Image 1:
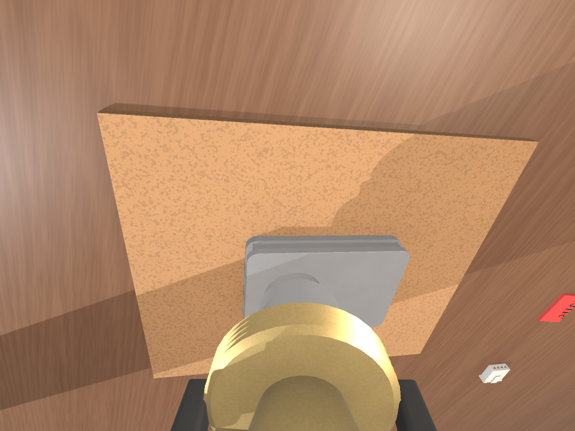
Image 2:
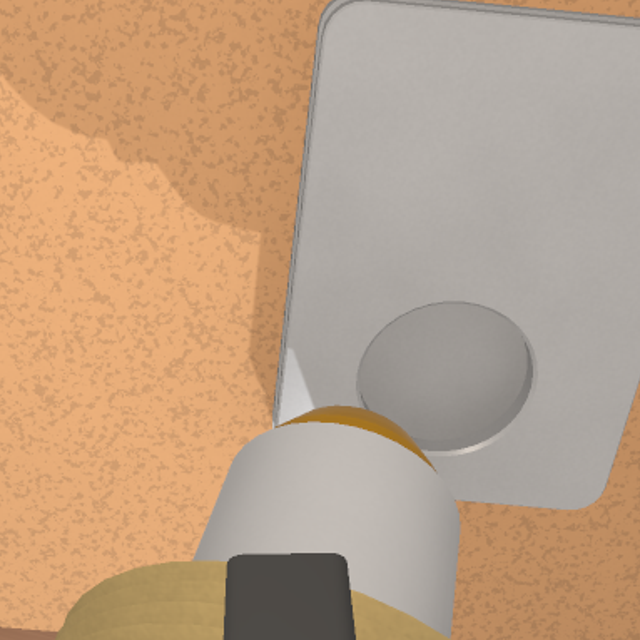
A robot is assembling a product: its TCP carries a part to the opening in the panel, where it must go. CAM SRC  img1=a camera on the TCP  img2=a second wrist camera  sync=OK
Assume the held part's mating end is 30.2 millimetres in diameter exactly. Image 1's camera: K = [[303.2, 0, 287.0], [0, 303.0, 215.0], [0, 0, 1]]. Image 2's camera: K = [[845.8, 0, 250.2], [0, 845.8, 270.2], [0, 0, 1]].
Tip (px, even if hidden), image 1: (297, 300)
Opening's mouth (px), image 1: (292, 294)
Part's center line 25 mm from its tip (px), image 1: (298, 337)
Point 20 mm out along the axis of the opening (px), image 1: (299, 324)
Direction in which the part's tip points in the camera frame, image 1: [0.00, -0.32, 0.95]
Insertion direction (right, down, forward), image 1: [-0.16, -0.54, 0.83]
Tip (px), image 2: (351, 459)
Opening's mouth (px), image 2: (446, 382)
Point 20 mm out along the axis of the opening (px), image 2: (470, 449)
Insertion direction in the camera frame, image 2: [0.02, -0.41, 0.91]
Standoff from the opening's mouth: 20.3 mm
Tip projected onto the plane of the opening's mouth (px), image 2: (342, 391)
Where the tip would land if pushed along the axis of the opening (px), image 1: (289, 270)
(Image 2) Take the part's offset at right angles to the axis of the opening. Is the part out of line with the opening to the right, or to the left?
left
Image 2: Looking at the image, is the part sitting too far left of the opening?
Yes
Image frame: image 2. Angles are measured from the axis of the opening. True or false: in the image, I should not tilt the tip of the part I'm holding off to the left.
False
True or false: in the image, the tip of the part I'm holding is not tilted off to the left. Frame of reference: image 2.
True
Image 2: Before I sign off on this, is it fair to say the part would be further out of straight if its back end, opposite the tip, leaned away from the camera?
Yes
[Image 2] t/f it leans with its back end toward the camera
false
